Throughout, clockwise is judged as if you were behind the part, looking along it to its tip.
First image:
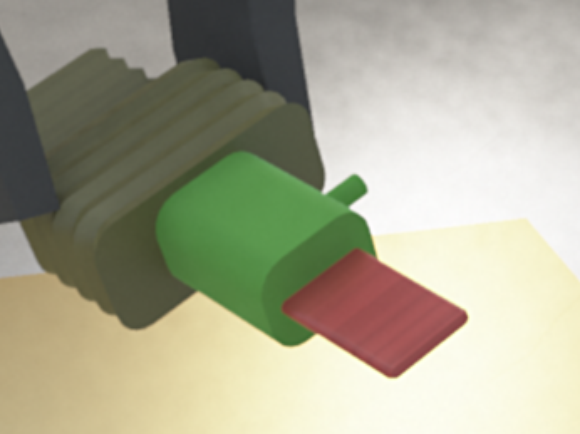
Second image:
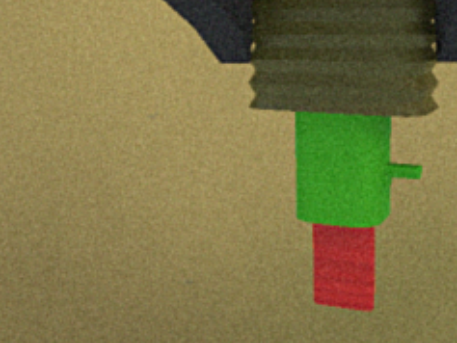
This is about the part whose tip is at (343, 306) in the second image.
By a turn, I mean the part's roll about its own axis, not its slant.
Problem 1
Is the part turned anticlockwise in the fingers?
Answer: No
